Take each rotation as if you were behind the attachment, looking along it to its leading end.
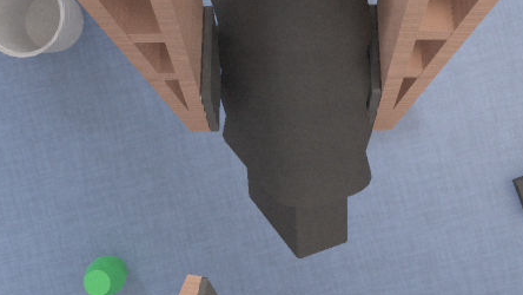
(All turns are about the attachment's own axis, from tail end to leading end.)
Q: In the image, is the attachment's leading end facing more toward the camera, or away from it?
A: Away
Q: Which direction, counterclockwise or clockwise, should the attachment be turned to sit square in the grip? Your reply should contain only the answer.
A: Clockwise
